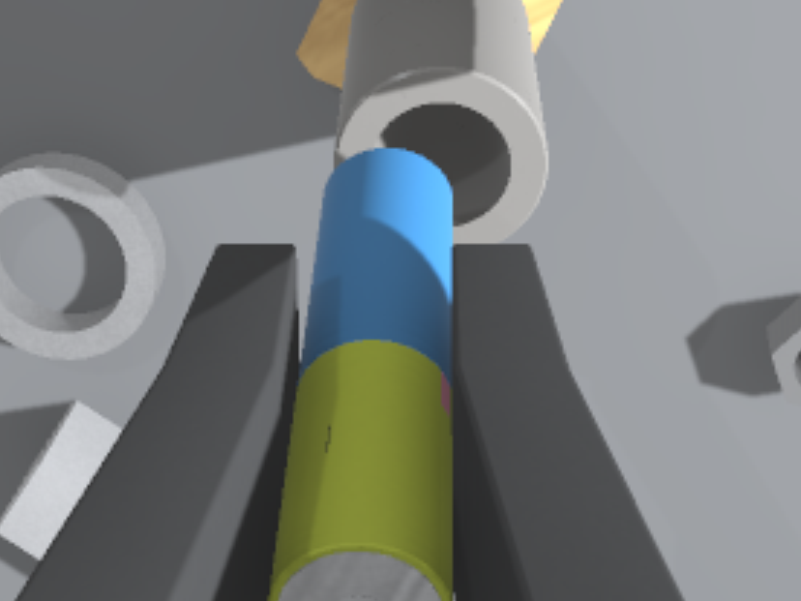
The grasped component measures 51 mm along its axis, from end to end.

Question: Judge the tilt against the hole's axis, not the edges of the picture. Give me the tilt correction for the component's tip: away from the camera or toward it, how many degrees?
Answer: Away from the camera, 5.2°
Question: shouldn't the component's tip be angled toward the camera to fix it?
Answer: no
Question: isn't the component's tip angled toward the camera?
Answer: yes
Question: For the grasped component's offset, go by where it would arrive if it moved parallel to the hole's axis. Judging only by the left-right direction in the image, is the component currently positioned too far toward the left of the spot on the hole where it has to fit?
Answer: Yes
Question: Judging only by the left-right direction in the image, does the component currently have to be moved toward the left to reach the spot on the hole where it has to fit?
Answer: No
